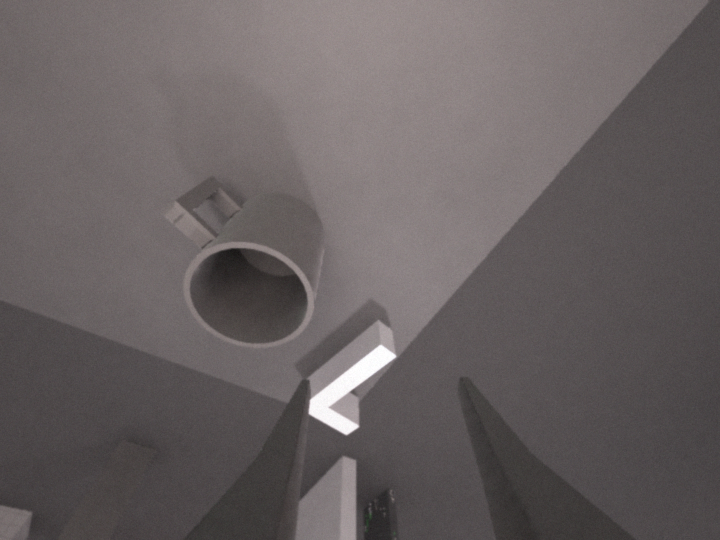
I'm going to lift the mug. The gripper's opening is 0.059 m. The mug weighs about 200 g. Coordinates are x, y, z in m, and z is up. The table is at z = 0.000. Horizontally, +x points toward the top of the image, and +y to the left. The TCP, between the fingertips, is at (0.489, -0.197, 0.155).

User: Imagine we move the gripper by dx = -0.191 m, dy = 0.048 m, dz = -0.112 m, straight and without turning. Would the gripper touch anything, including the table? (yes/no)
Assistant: no

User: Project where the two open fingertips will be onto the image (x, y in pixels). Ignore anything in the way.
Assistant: (288, 430) and (349, 429)

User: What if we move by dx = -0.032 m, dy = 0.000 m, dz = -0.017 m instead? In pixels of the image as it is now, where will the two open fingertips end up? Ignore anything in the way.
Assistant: (319, 404) and (439, 402)

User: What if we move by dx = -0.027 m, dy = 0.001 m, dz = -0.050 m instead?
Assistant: (323, 348) and (426, 346)

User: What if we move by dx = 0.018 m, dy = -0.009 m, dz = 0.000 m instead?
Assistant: (329, 353) and (488, 350)

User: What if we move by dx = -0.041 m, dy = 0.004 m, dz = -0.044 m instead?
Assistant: (316, 374) and (419, 373)
